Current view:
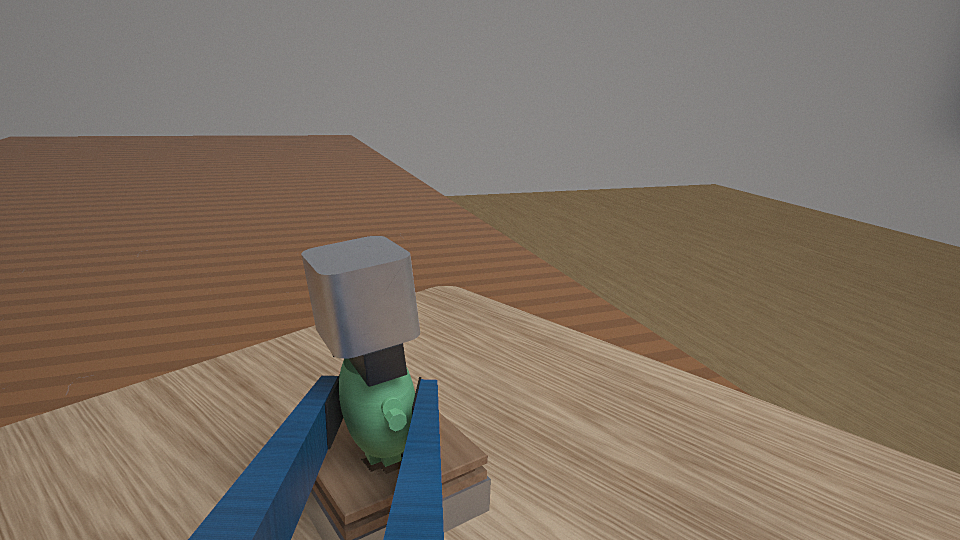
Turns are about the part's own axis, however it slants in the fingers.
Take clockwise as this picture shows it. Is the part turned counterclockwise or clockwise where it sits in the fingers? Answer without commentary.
Counterclockwise
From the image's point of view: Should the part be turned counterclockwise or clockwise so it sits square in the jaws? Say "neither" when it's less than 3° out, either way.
Clockwise
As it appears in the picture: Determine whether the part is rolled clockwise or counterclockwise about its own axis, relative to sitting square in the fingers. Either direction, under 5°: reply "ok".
Counterclockwise
